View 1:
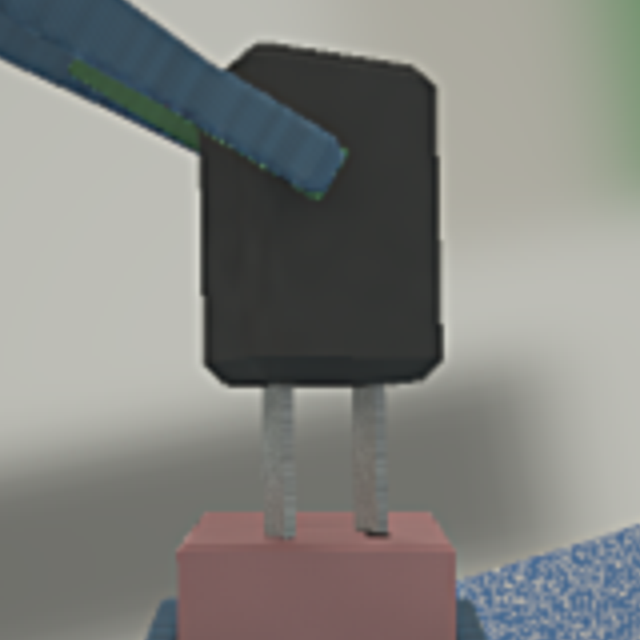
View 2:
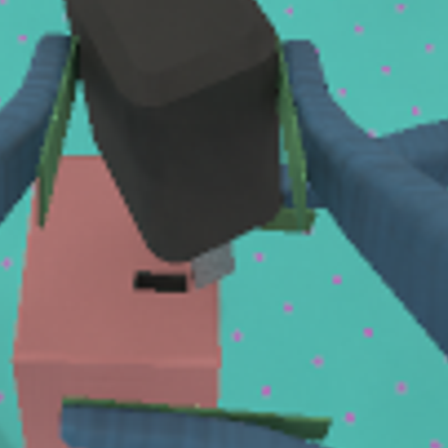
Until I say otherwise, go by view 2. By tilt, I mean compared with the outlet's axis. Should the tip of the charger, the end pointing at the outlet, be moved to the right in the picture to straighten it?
No

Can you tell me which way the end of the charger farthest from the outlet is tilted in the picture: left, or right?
Left

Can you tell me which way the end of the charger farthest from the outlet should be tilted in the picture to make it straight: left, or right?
Right

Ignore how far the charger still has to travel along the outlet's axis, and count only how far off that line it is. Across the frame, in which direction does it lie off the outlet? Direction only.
right

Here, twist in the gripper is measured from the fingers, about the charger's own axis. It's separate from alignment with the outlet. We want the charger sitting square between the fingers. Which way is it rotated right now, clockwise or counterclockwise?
Right now it's rotated counterclockwise, by 26°.

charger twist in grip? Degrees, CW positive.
-26°

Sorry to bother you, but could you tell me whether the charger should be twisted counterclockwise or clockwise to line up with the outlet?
Clockwise
